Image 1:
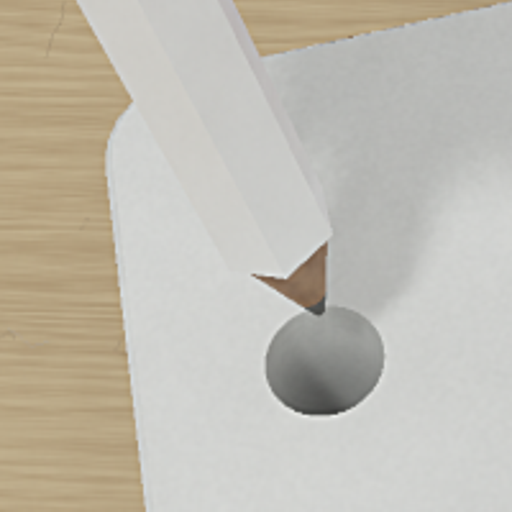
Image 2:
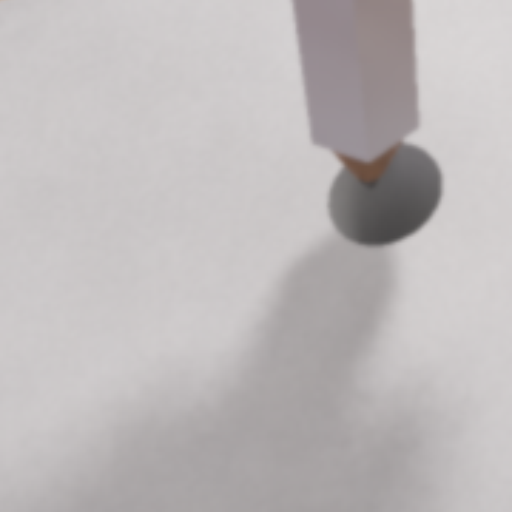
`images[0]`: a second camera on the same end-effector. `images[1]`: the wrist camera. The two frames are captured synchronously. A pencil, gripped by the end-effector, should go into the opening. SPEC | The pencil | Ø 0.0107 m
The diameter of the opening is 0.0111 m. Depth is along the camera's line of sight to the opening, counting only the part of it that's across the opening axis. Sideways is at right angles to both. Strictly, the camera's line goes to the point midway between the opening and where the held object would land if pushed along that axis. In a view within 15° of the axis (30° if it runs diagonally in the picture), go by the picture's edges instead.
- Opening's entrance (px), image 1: (324, 359)
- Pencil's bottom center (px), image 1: (319, 310)
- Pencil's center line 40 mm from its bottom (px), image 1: (174, 32)
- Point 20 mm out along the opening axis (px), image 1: (299, 239)
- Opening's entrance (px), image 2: (385, 193)
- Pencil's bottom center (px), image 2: (370, 183)
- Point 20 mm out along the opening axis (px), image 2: (337, 77)
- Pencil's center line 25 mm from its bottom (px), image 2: (356, 37)
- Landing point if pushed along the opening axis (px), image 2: (382, 211)
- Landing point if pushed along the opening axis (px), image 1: (325, 340)

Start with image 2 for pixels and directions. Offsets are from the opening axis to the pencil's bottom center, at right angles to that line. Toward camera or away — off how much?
1.7 mm toward the camera.

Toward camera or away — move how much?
1.7 mm away from the camera.

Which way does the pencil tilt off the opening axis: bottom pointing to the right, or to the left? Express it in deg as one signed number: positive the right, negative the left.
-8.3

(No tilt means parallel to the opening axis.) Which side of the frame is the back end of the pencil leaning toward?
Right

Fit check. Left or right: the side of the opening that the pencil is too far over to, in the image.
Left

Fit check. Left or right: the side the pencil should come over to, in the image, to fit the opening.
Right

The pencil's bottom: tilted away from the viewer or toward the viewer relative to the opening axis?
Away

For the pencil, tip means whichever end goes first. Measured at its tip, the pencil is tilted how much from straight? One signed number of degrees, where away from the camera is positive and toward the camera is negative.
+6.0°
